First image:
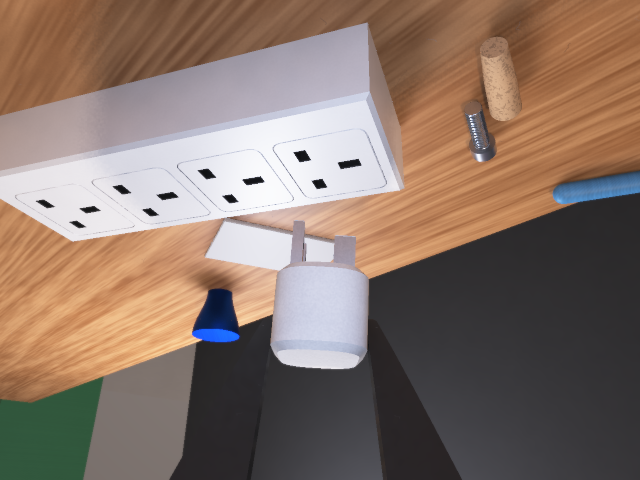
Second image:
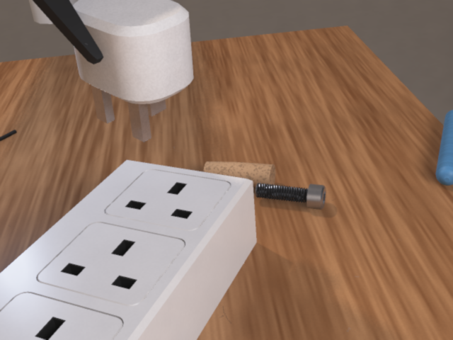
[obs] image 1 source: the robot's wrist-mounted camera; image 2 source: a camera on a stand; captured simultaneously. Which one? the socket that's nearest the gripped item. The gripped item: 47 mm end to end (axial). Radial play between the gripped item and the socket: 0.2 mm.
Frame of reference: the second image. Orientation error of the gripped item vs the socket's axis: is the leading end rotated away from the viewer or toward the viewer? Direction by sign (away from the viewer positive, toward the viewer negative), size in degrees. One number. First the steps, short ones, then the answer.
If it were straight, the gripped item would be seen about 66° from end-on
It's seen about 60° from end-on
Its back end leans 66 - 60 = 6° toward the viewer, so its leading end points away from the viewer
Answer: 6
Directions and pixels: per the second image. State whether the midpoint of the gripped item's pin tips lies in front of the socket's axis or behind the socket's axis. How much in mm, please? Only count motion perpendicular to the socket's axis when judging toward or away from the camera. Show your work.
The second image: leading end at (142, 119), socket at (169, 197)
The first image: leading end at (325, 236), socket at (332, 167)
Let g be the gap along the axis, d the offset away from the second image's camera, and s the offset to the right in the second image
s ≈ -6.1 mm
In the second image it looks 32.6 mm out along the axis: 0.85 g + 0.53 d + 0.01 s = 32.6
In the first image it looks 26.0 mm out along the axis: 0.83 g - 0.44 d + 0.35 s = 26.0
Solving: g = 36.0 mm, d = 3.9 mm
Answer: behind, 3.9 mm
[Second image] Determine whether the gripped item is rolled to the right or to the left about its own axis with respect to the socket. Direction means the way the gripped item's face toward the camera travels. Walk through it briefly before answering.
Across its leading end, its midline runs from (119, 131) to (163, 108)
Matched to the socket, that would run from (127, 133) to (155, 106)
So it's rolled about 19° to the left
Answer: left
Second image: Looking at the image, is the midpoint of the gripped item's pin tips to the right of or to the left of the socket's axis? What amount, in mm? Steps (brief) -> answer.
Leading end at (142, 119), socket at (169, 197)
Gap along the axis ≈ 36.1 mm
Pushed straight in, it lands at (154, 195)
Its miss has a component of 14.3 px to the left
Scale that way ≈ 2.34 px/mm
Offset = 14.3 / 2.34 = 6.1 mm
Answer: left, 6.1 mm
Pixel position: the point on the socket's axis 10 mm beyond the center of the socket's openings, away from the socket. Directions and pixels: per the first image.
(332, 187)
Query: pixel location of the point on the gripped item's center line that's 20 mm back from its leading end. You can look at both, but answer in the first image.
(322, 286)
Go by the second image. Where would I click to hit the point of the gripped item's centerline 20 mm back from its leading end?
(135, 74)
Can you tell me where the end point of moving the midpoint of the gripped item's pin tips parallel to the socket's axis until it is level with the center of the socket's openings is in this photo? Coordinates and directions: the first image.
(326, 157)
